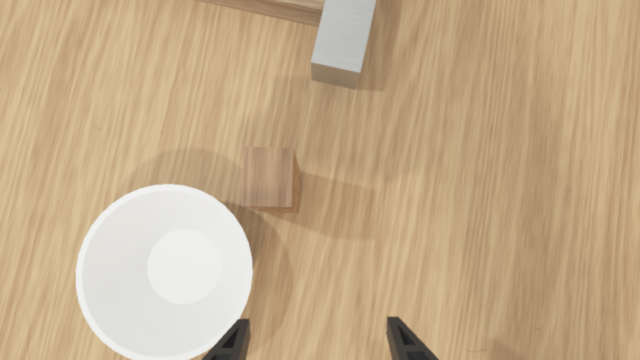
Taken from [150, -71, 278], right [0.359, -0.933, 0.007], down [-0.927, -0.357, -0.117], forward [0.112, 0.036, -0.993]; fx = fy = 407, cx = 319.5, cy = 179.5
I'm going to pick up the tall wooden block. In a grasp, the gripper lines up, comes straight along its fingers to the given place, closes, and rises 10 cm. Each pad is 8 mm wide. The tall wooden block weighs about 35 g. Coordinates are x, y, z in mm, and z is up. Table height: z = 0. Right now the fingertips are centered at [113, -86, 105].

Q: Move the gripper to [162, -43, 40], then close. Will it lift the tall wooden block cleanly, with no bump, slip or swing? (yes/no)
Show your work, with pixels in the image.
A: Open fingertips: [232, 191] and [328, 190]
Their height above the table: 40 mm
Way in: clear.
The fingers overlap it by 36 mm from their tips.
Width at the pads: 24 mm
Once gripped, the pads press on it head-on.
Weight: about 35 g
Center of mass: [275, 185]
The pads can hold that.
Answer: yes

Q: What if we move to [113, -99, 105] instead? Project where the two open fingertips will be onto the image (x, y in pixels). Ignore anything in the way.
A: [279, 339] and [416, 337]

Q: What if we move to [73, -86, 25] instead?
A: [247, 358] and [341, 357]

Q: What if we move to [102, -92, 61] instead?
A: [268, 330] and [377, 328]

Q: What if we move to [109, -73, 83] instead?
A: [228, 312] and [349, 310]
